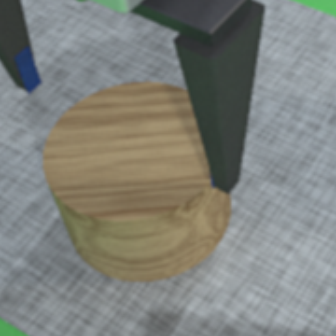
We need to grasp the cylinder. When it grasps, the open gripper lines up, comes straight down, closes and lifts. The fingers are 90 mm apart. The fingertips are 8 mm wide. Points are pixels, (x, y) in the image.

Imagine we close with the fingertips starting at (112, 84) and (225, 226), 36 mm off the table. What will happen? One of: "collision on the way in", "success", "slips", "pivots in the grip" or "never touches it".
success
